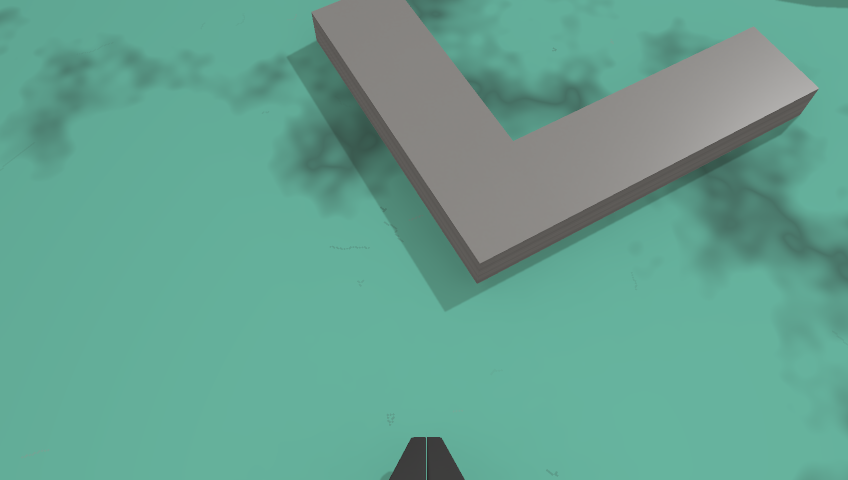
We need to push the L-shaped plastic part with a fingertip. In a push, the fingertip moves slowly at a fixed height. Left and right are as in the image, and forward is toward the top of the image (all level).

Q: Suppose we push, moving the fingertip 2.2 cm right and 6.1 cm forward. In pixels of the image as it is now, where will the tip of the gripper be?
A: [517, 182]

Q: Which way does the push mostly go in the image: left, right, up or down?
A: up

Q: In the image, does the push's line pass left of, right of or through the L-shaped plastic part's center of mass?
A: Through it

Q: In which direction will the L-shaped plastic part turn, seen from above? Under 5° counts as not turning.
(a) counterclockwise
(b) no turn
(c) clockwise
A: b

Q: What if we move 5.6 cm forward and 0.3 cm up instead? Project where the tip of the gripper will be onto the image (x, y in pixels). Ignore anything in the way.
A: [425, 196]

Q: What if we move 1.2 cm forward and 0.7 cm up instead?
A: [426, 371]
